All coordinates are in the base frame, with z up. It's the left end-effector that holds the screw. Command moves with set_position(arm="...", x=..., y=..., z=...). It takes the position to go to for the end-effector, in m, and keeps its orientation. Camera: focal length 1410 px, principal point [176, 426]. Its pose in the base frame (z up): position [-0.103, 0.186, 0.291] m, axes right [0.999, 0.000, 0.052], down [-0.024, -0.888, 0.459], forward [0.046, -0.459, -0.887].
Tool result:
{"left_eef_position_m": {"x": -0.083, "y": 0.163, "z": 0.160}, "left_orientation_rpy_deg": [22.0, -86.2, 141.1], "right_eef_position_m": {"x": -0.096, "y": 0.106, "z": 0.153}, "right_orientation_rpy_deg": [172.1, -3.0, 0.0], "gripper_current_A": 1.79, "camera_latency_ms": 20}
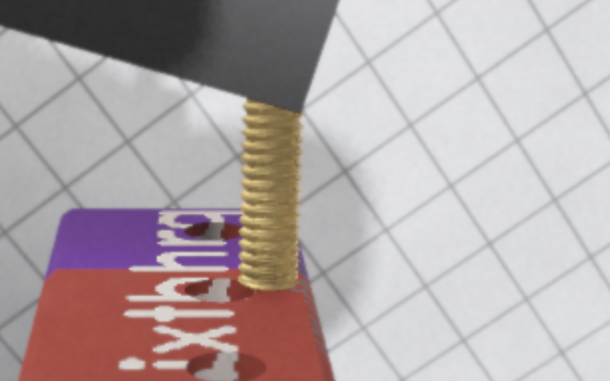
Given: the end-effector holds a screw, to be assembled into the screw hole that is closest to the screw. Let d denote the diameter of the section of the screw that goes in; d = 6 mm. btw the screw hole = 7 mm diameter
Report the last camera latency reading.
20 ms

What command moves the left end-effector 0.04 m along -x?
set_position(arm="left", x=-0.123, y=0.163, z=0.160)

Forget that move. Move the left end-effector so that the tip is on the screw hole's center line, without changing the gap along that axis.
set_position(arm="left", x=-0.088, y=0.163, z=0.160)
